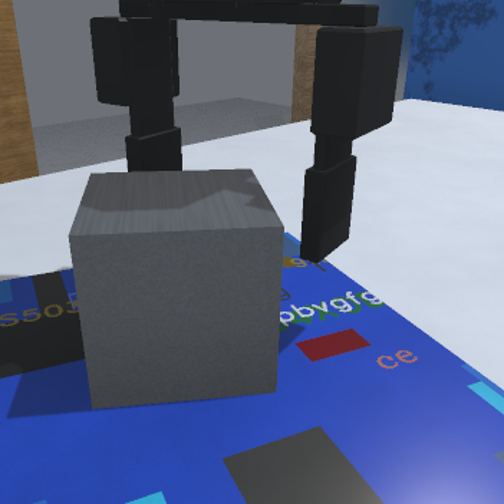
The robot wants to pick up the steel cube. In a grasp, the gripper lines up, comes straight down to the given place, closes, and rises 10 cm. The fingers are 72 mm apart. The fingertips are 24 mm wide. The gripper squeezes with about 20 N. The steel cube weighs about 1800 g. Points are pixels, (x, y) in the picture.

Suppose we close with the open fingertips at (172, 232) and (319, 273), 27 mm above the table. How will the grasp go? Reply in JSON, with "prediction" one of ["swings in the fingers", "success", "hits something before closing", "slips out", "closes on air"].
{"prediction": "slips out"}
